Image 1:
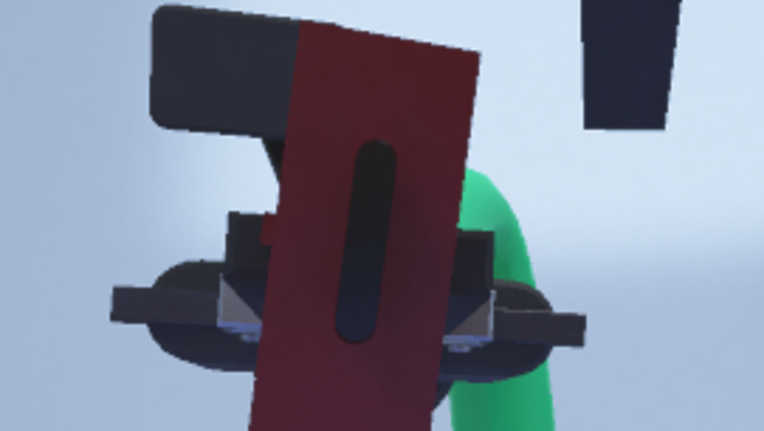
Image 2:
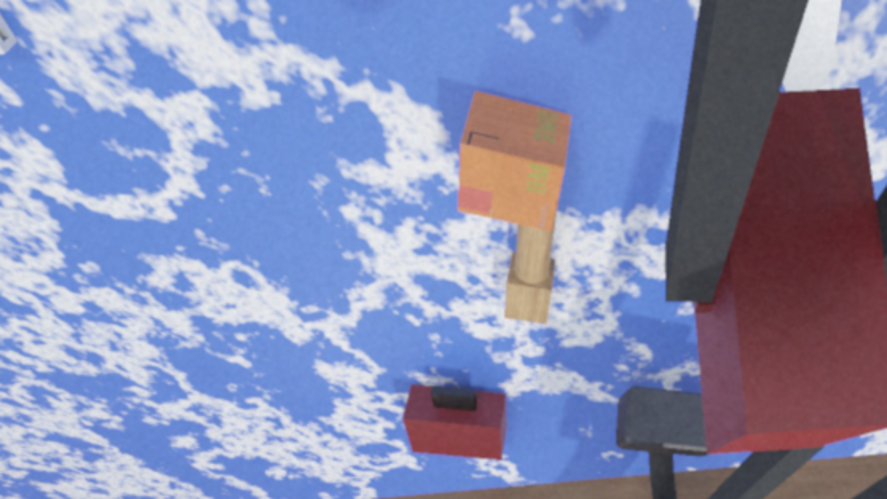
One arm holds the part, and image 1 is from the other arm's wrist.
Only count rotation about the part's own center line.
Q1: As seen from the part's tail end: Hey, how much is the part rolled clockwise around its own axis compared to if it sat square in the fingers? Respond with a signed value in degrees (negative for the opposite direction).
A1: -3.9
